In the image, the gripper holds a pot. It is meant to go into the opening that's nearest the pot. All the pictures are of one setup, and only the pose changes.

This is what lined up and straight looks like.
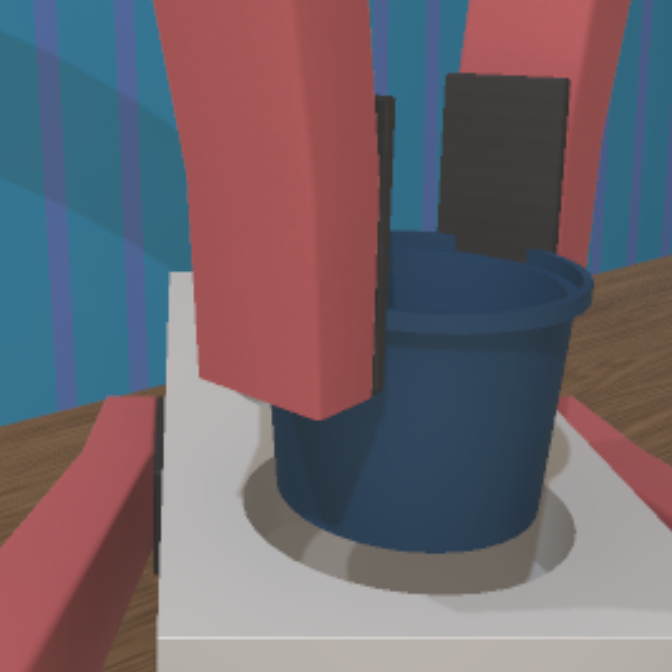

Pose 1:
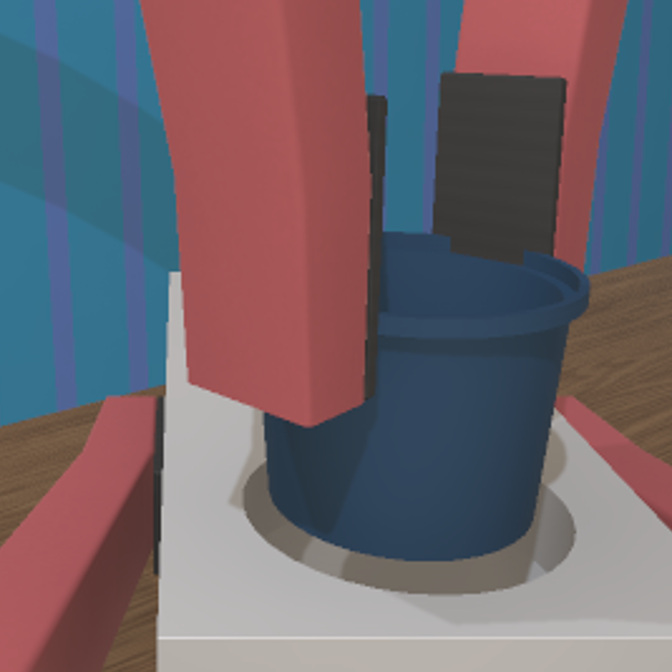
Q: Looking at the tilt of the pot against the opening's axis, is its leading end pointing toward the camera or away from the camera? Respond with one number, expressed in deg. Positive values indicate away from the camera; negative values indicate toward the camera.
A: 0
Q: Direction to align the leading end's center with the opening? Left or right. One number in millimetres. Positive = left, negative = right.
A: -0.7
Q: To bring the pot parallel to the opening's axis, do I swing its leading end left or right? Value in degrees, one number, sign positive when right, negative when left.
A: 0
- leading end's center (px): (397, 492)

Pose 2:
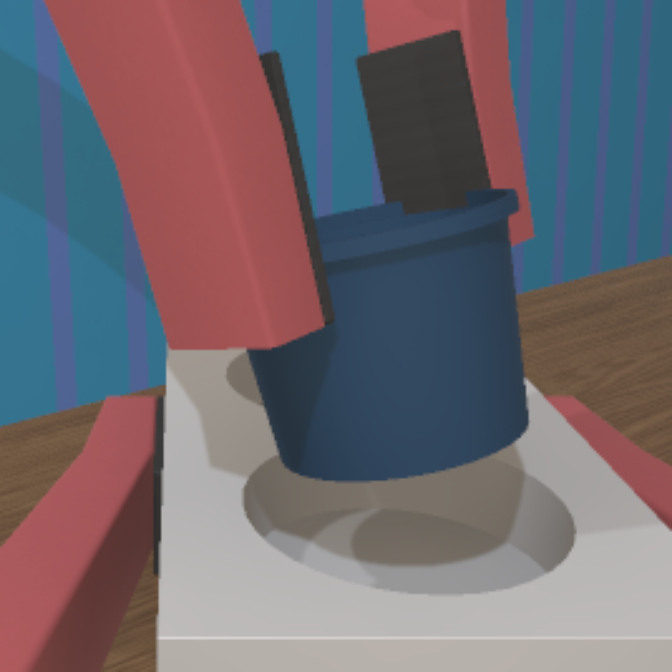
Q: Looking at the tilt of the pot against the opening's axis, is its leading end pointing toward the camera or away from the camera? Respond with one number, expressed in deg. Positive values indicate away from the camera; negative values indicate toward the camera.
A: -6
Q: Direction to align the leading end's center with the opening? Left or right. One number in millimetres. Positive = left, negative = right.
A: -0.6
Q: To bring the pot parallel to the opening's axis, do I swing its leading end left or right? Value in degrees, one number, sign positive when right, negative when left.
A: -14
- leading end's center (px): (401, 435)

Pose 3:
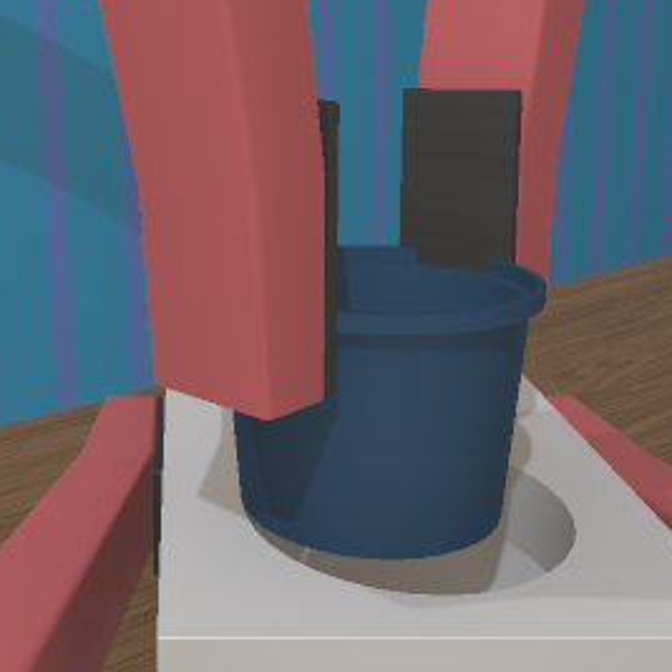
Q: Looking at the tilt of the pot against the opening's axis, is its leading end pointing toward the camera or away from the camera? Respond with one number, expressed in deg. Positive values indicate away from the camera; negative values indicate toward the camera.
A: -3
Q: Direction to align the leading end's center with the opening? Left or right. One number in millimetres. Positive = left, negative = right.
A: -4.2
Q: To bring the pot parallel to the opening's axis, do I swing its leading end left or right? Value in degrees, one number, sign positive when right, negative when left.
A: -1
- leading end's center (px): (368, 497)

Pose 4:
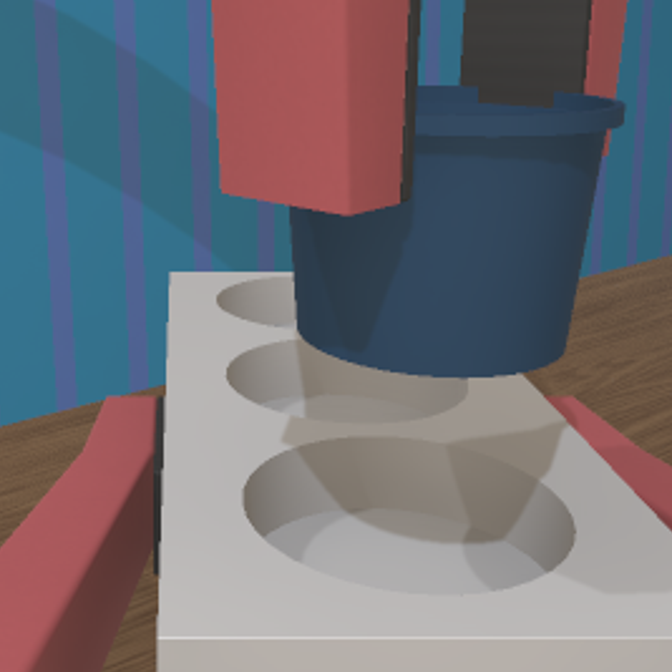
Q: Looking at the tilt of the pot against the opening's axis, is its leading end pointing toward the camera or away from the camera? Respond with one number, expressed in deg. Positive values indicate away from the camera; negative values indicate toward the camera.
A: 0
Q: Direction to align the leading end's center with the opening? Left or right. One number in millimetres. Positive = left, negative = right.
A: 1.8
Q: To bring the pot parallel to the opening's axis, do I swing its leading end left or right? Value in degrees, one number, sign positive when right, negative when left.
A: 0
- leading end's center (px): (427, 331)

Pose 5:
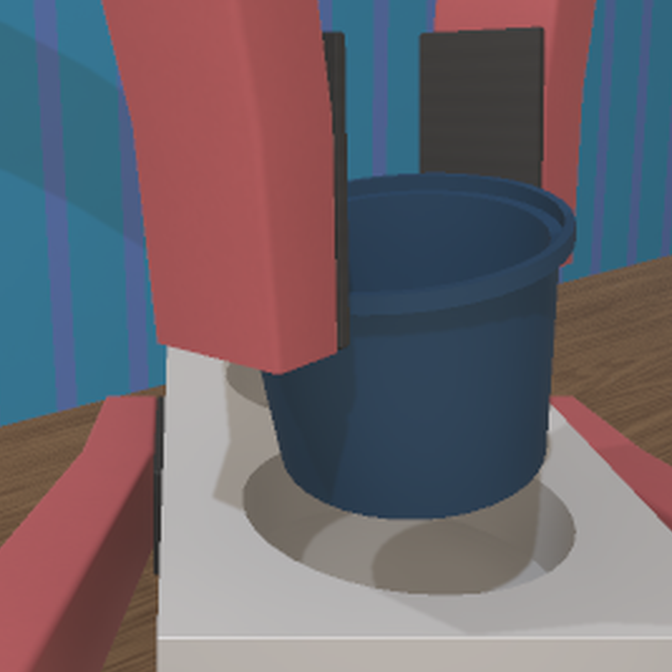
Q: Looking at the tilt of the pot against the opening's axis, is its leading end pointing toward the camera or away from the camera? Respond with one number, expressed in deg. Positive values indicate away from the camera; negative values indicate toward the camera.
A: 8
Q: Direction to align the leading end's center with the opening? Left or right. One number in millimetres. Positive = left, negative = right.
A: 0.4
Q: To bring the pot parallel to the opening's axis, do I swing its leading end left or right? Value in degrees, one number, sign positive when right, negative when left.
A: -7
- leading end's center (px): (409, 441)

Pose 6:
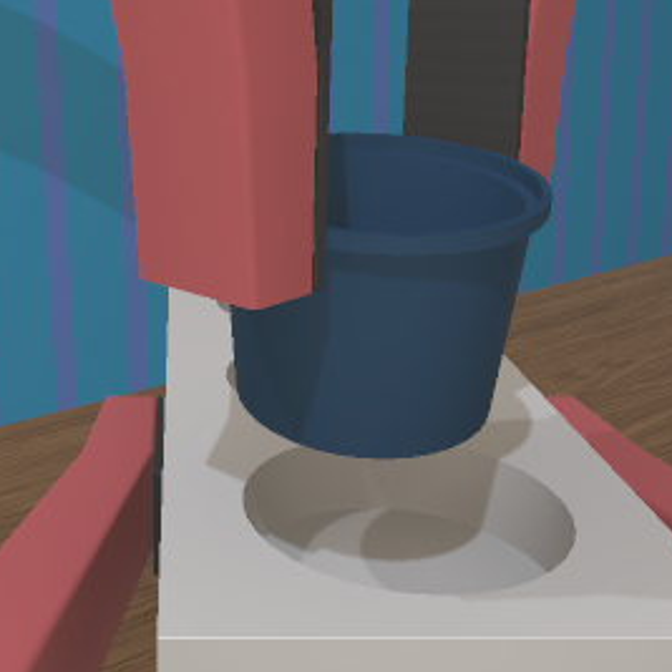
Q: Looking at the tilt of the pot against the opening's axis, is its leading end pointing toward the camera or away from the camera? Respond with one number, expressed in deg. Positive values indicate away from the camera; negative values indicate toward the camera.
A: 8
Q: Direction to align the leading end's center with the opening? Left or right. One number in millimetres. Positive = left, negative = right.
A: -5.7
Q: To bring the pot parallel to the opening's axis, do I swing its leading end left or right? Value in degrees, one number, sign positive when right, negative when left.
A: 2
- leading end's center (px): (360, 388)

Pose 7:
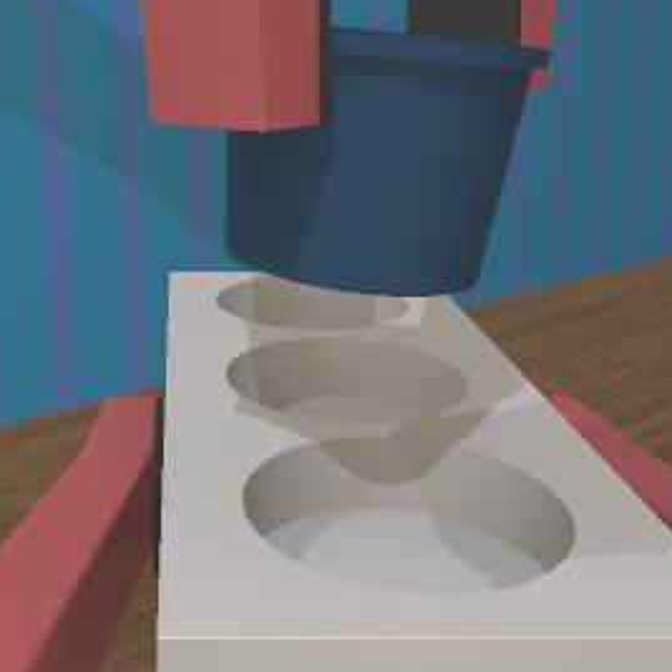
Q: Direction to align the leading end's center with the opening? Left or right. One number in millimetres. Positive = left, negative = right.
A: -7.7
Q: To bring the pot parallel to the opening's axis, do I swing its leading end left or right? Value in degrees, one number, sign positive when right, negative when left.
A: 5
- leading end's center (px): (349, 258)
